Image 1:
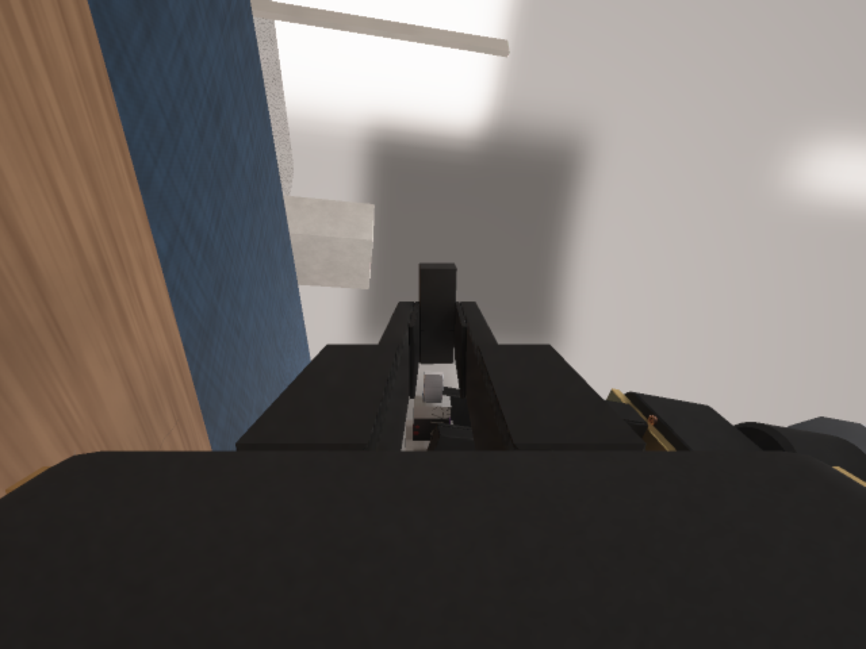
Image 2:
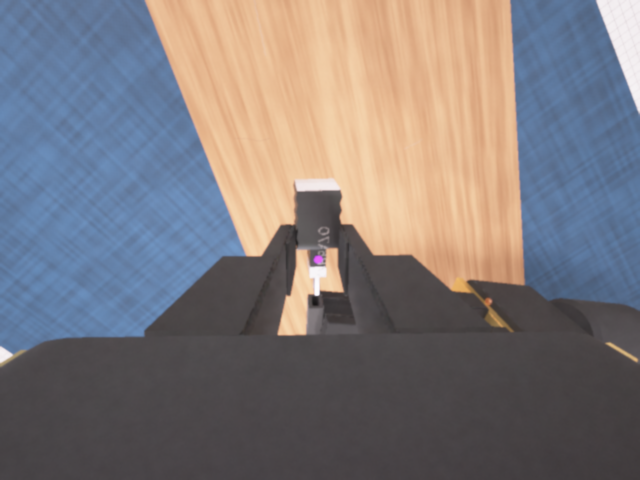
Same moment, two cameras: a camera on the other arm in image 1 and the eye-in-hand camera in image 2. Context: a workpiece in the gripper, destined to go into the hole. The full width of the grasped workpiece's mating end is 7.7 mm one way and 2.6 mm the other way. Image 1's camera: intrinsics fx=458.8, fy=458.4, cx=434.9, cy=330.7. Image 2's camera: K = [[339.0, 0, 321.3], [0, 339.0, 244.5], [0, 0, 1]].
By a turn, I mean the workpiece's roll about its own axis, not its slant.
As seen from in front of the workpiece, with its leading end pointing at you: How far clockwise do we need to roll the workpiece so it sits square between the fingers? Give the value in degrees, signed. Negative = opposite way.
-7
